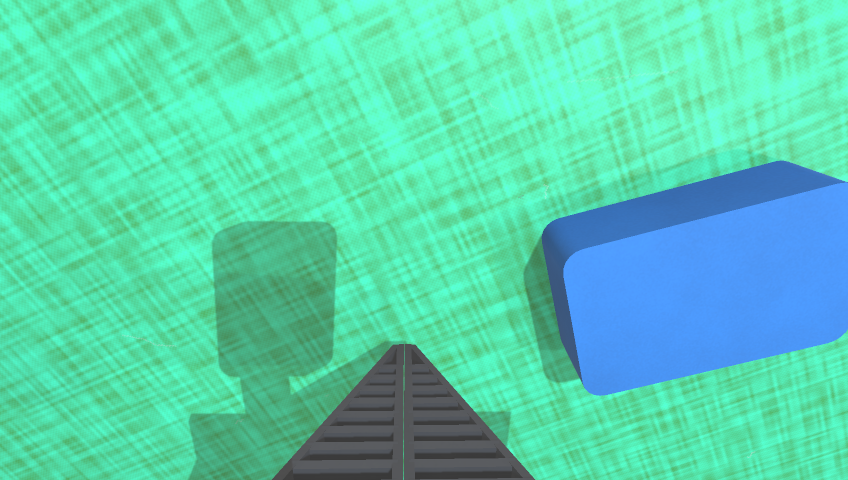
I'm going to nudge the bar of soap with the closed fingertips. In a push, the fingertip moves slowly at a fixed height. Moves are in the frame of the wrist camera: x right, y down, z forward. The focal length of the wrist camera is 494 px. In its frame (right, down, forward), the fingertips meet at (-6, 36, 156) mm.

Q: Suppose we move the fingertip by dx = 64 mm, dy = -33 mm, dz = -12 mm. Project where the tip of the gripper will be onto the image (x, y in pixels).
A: (623, 250)

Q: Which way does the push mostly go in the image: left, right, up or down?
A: right

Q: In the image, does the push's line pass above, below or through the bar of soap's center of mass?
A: Above it

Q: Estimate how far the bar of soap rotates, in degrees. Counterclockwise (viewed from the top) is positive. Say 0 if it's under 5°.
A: -19

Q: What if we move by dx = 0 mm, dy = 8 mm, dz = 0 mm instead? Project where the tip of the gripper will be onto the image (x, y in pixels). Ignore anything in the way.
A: (404, 377)

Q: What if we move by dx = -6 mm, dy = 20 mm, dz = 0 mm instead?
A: (385, 415)
